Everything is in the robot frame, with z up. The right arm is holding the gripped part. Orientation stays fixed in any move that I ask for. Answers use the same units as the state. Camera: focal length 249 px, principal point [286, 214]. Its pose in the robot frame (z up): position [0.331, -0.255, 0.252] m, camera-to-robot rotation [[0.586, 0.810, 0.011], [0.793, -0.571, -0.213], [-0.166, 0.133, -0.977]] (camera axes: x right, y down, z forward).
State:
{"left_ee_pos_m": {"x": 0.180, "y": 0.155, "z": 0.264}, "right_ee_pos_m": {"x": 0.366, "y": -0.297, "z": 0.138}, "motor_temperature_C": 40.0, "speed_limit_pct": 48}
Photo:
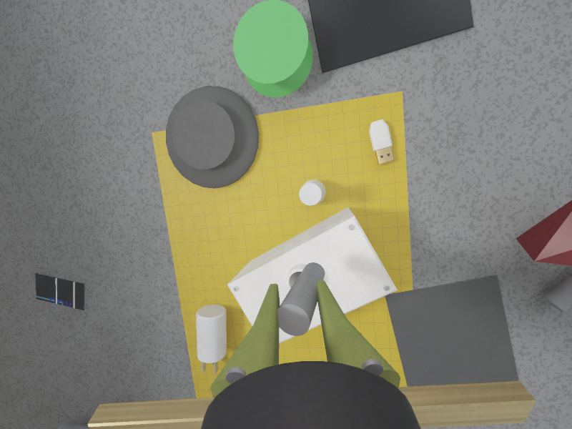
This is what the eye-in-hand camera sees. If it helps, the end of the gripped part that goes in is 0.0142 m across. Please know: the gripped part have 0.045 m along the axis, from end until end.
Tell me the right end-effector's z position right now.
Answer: 0.138
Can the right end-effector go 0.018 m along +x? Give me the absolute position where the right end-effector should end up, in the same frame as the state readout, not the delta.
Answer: {"x": 0.384, "y": -0.297, "z": 0.138}
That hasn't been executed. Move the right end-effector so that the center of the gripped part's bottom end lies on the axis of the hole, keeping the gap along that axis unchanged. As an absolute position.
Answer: {"x": 0.371, "y": -0.314, "z": 0.138}
